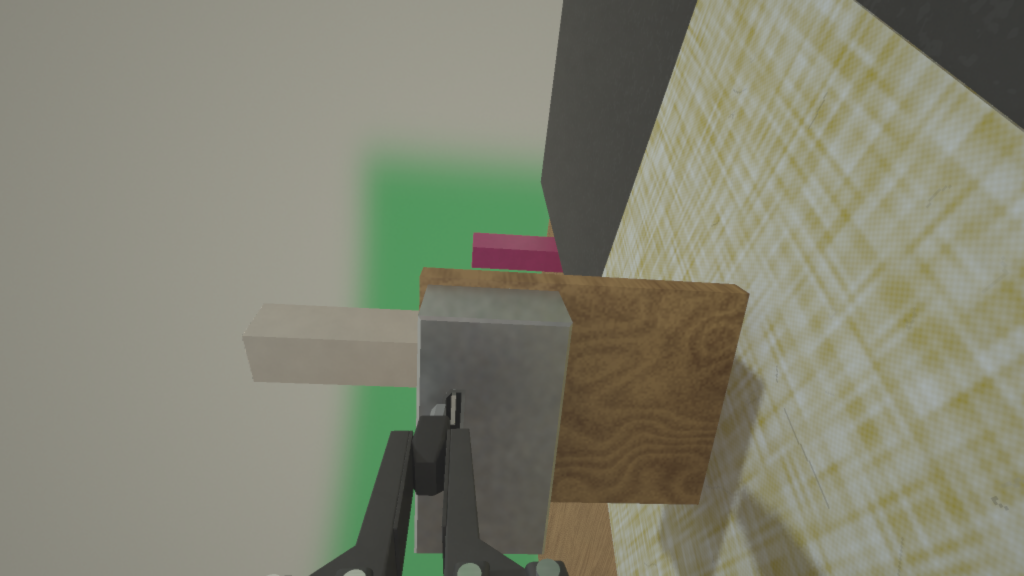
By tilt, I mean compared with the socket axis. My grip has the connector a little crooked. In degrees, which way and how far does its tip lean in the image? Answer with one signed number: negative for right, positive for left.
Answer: -3°
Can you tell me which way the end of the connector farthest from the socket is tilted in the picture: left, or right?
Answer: Left
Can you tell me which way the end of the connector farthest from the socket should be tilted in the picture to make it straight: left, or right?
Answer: Right
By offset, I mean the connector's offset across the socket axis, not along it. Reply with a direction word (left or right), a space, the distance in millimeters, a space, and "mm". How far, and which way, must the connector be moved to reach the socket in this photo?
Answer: right 4.1 mm
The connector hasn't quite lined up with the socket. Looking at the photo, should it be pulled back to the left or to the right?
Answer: It should be pulled back to the right.
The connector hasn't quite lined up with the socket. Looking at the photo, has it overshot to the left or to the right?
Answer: It has overshot to the left.
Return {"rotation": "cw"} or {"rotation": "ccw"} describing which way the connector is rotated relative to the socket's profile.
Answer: {"rotation": "ccw"}
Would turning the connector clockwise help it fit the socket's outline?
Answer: Yes.
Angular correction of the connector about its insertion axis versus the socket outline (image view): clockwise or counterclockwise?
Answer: clockwise
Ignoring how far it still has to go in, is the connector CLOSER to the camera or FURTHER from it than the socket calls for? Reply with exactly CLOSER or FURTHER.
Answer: FURTHER
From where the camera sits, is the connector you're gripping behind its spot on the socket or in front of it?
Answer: Behind
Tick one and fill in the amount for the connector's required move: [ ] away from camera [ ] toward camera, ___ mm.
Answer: Toward camera, 0.9 mm
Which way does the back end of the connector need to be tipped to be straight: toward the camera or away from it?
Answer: The back end needs to be tipped away from the camera.
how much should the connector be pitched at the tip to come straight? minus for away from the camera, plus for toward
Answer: +3°
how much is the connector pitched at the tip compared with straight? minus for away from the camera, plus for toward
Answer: -3°
